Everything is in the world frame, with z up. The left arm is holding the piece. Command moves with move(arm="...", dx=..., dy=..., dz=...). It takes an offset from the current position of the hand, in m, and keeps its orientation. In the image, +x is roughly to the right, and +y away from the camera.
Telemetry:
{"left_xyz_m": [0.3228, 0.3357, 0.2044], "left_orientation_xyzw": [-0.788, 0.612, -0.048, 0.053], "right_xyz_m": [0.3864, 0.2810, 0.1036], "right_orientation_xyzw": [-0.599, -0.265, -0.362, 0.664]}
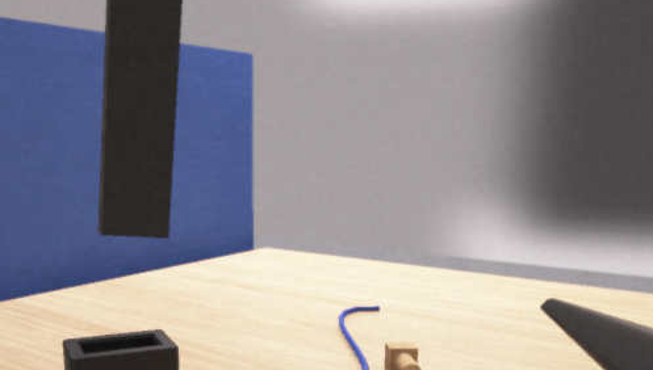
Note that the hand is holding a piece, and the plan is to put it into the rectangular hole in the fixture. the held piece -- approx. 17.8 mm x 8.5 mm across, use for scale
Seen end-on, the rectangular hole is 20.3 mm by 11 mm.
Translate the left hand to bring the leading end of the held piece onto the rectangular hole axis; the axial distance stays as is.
move(arm="left", dx=-0.0048, dy=-0.0032, dz=0.0000)
